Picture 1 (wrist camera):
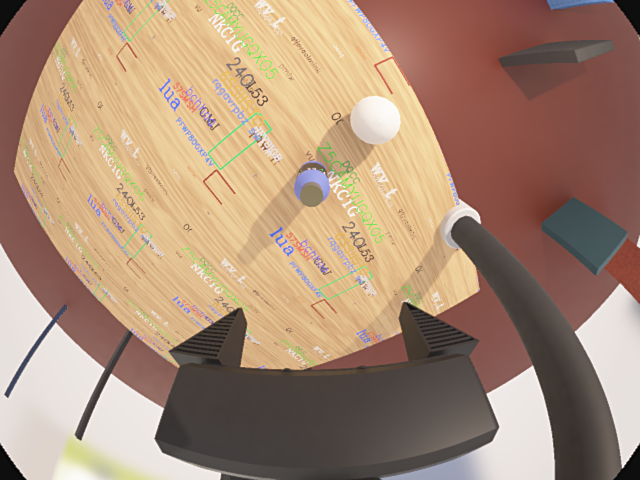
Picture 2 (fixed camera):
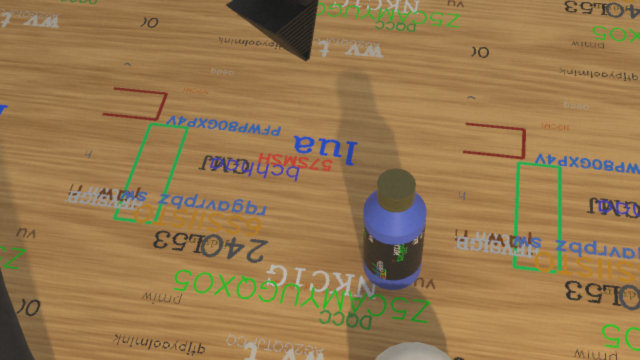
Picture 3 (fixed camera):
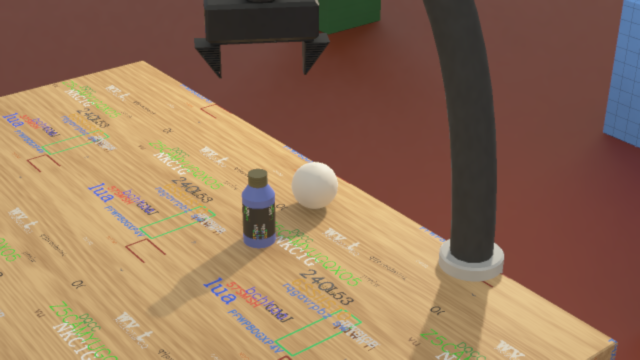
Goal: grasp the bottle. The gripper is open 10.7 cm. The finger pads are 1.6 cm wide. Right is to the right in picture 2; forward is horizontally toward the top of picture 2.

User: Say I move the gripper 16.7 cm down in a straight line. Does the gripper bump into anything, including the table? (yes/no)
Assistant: no
